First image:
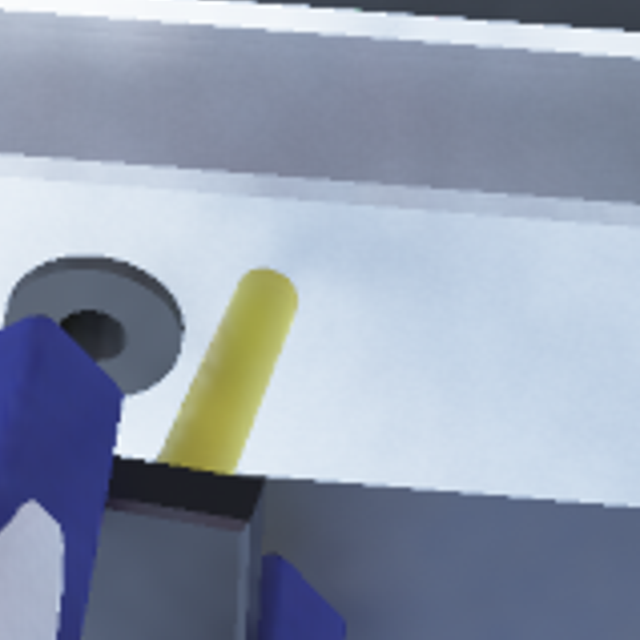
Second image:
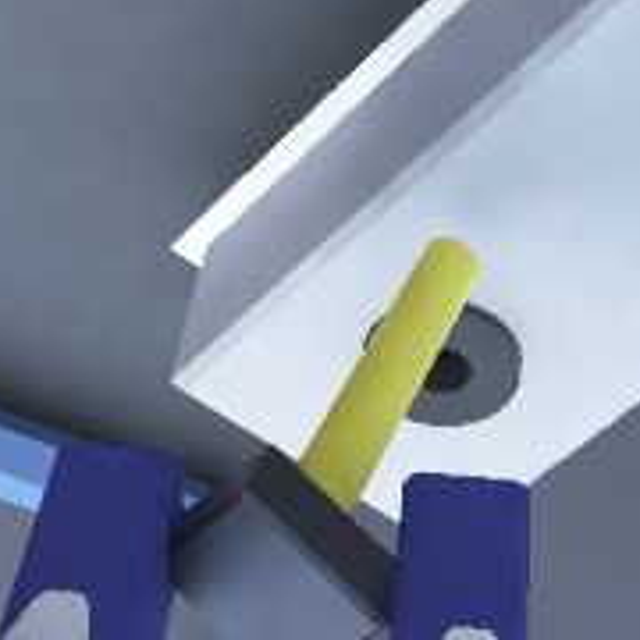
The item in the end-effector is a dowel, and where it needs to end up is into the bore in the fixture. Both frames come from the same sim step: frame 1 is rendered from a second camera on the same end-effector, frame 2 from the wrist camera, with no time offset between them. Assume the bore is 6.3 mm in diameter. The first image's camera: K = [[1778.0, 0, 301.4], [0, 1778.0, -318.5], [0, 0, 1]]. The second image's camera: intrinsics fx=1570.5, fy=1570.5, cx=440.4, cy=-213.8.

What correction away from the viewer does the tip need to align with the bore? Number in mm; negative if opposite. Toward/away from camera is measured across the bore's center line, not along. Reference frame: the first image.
12.6
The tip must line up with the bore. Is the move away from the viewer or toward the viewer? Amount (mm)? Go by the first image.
away, 12.6 mm
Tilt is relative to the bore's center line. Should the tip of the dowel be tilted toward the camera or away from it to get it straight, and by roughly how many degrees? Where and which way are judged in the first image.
Toward the camera, 15°
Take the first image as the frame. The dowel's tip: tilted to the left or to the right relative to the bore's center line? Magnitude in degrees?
right, 10 deg
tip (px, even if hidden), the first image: [267, 295]
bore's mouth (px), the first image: [92, 336]
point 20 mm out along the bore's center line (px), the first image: [51, 534]
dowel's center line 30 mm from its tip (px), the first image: [171, 523]
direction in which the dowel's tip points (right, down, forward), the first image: [0.20, -0.18, 0.96]
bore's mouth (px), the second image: [441, 370]
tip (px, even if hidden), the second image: [453, 259]
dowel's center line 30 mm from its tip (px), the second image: [312, 509]
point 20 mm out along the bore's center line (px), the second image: [428, 547]
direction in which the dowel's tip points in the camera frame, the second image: [0.37, -0.38, 0.85]
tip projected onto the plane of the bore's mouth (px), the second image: [456, 226]
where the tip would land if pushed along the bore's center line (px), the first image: [271, 257]
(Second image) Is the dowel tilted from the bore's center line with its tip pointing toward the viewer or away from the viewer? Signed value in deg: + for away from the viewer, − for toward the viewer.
2
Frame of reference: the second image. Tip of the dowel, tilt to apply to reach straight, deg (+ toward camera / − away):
2°
